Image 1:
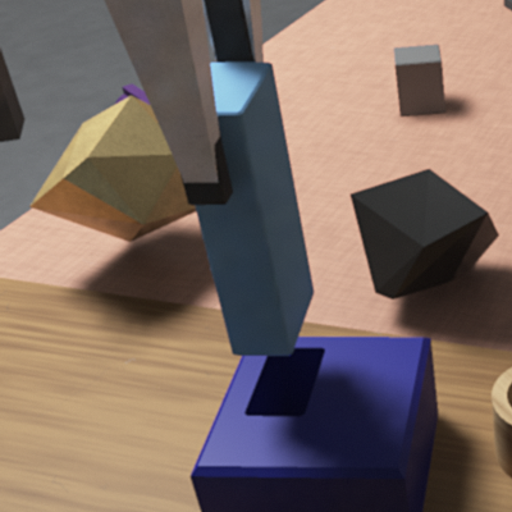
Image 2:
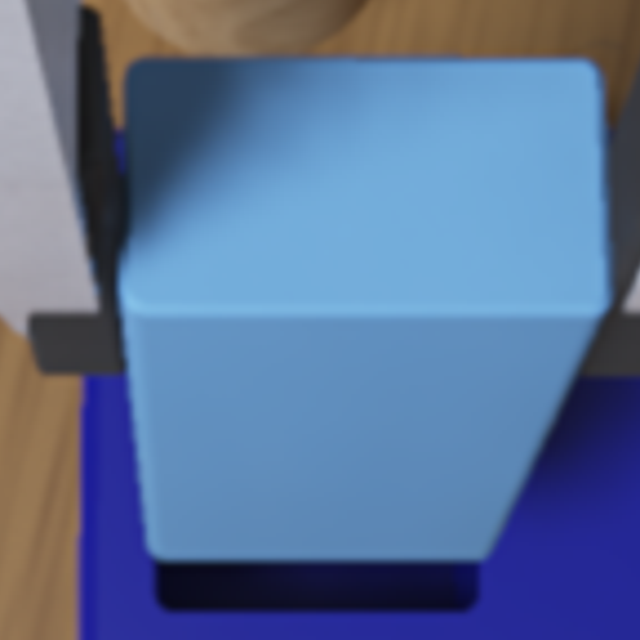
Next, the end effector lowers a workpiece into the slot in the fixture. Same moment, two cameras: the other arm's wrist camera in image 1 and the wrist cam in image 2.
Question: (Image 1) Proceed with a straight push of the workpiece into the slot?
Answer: Yes. It's lined up and straight, so guide it straight in.
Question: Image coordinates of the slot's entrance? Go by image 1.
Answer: (286, 380)
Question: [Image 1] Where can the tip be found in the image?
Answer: (275, 322)
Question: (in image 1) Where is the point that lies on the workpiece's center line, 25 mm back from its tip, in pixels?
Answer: (258, 243)
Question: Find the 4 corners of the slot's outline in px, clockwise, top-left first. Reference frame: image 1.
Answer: (270, 347), (326, 347), (304, 416), (243, 416)
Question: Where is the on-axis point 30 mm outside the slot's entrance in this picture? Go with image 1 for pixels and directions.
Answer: (267, 291)
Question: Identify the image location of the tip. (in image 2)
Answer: (320, 465)
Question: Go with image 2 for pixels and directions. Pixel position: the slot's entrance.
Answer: (316, 521)
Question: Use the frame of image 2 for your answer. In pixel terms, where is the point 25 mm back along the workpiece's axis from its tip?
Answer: (333, 381)
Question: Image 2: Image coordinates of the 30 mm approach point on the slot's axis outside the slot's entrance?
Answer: (328, 435)
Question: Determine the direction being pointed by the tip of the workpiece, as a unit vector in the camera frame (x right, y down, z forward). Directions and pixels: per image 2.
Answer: [-0.01, 0.28, 0.96]
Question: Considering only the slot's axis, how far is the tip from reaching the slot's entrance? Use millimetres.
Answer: 19.7 mm
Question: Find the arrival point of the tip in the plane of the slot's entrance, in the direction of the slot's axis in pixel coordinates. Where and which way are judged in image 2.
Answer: (313, 519)
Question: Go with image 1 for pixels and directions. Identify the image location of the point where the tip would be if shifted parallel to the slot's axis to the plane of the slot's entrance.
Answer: (287, 379)
